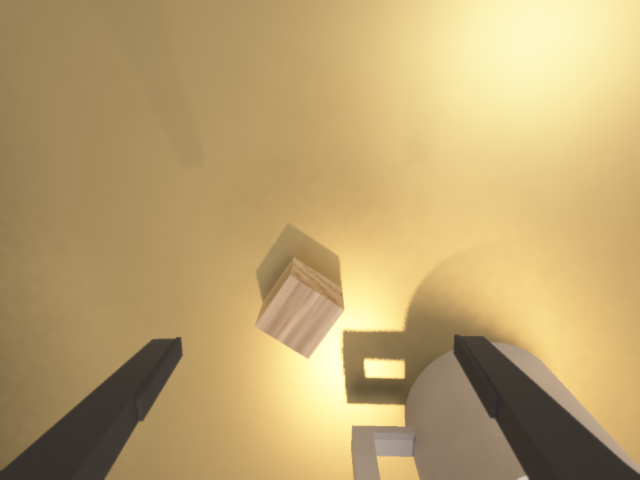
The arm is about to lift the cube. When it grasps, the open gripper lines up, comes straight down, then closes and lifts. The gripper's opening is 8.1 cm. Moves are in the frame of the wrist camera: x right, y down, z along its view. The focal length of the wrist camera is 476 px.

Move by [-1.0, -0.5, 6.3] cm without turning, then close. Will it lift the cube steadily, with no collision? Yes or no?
Yes
